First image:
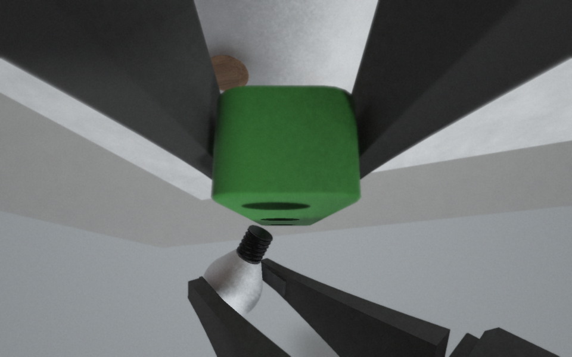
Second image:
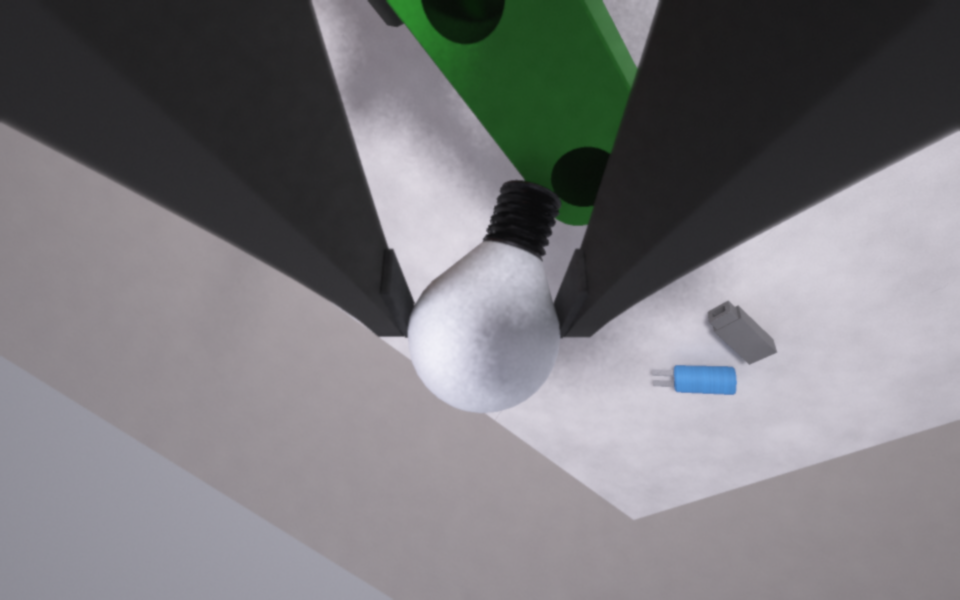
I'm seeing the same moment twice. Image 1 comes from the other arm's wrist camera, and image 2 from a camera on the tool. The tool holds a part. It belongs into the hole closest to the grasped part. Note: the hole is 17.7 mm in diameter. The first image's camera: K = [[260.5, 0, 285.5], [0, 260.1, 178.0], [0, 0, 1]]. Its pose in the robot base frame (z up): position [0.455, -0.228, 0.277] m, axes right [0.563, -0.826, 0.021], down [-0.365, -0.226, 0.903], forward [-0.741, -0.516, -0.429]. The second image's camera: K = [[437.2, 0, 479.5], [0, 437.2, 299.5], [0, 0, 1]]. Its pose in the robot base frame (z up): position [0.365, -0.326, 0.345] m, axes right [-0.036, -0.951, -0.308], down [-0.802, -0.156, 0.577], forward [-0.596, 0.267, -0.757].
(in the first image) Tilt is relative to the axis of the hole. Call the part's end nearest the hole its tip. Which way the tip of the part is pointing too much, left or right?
It points too much to the right.
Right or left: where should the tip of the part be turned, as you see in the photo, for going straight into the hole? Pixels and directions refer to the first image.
left
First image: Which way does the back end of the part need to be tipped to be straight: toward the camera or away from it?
The back end needs to be tipped toward the camera.
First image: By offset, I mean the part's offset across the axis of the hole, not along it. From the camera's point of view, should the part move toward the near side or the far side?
Toward the far side.
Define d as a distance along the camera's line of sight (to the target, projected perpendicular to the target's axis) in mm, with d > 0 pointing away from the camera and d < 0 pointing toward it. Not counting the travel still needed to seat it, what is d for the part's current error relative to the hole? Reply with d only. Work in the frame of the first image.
-4.8
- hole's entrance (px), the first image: (281, 224)
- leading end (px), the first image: (261, 232)
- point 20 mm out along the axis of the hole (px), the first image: (281, 258)
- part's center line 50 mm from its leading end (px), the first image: (224, 299)
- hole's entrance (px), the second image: (585, 178)
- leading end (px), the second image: (531, 194)
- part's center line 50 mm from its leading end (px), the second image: (469, 378)
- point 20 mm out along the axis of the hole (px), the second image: (582, 226)
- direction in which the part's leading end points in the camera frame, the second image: [0.32, -0.94, 0.11]
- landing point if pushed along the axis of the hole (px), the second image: (533, 184)
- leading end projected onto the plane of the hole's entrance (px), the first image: (261, 224)
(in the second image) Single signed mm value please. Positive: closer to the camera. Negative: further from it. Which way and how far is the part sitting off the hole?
-3.3
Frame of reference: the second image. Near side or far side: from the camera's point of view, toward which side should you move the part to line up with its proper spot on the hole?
Near side
